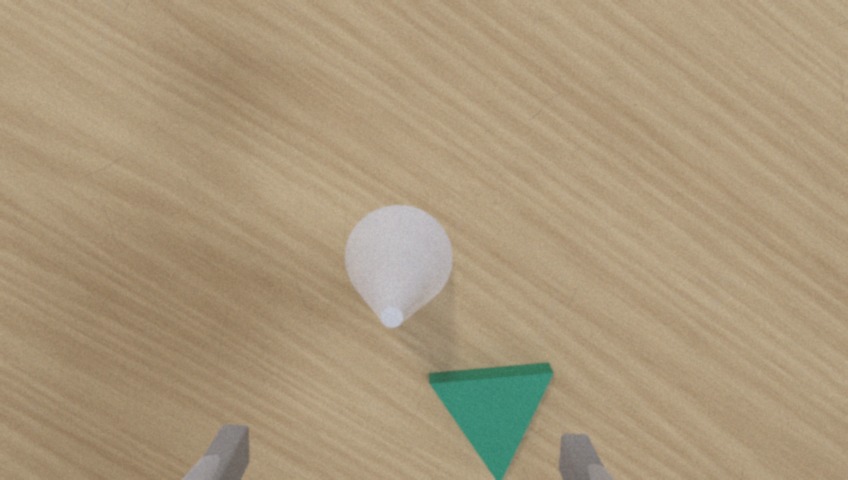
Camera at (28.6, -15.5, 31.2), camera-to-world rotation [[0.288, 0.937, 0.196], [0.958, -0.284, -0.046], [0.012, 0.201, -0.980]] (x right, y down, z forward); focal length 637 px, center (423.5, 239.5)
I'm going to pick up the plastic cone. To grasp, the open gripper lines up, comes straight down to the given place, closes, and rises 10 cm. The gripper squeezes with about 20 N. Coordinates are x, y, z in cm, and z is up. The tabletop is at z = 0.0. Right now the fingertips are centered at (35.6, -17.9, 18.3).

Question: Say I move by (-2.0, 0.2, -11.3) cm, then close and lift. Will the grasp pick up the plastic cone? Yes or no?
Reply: No

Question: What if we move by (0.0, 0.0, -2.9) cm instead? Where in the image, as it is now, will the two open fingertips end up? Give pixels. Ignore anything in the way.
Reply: (277, 387) and (535, 394)

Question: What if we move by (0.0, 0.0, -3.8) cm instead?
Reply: (284, 374) and (529, 381)
